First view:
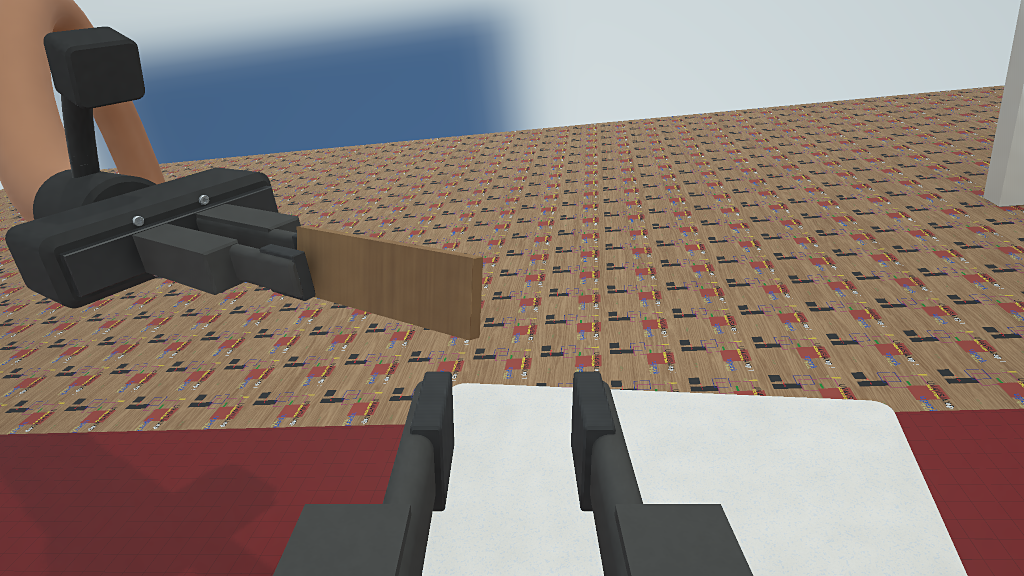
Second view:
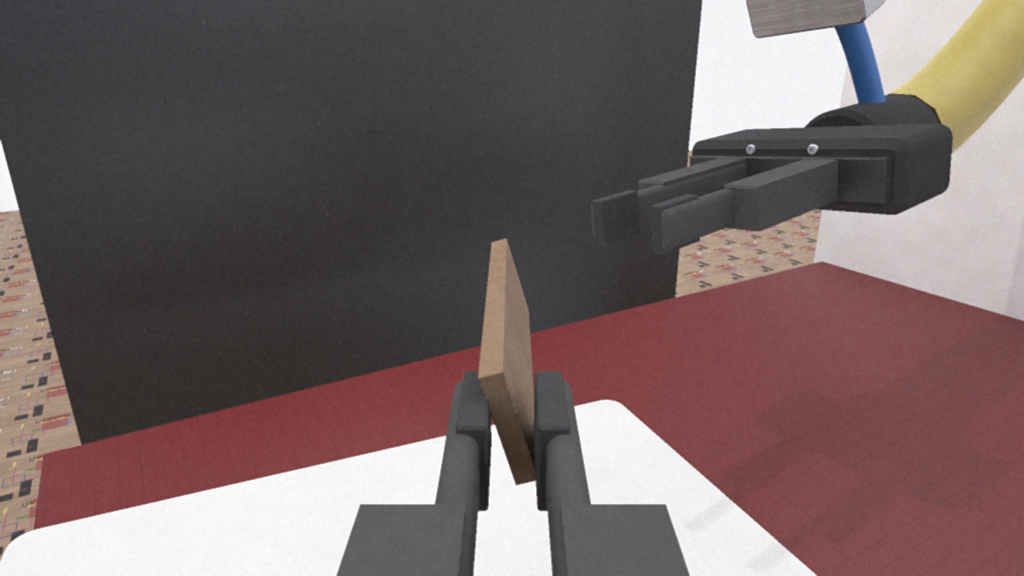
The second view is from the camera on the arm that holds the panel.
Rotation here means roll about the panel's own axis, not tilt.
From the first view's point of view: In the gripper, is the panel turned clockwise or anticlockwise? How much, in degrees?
Clockwise, 16°
